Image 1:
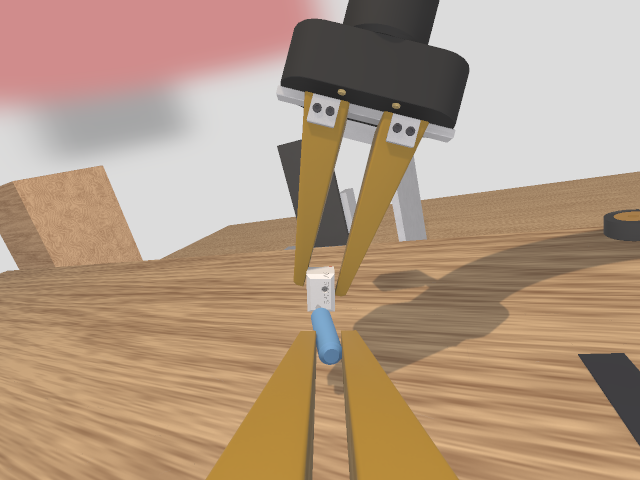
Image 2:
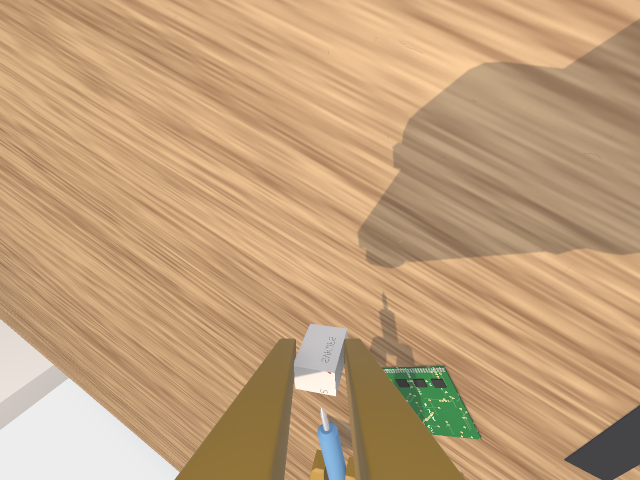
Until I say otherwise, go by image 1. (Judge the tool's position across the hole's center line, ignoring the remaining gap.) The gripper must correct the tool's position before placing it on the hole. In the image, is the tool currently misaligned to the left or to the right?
To the left
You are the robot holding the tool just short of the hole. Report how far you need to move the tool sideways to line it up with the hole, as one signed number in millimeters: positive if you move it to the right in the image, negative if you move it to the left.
+4.2 mm
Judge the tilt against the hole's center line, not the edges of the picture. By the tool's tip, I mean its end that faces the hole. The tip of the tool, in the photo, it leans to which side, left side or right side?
left
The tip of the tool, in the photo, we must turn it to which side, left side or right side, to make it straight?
right
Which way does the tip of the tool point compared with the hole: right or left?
Left
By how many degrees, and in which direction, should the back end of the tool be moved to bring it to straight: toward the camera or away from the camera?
3°, away from the camera
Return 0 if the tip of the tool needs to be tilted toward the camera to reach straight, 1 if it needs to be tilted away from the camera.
0
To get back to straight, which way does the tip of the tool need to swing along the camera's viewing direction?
Toward the camera
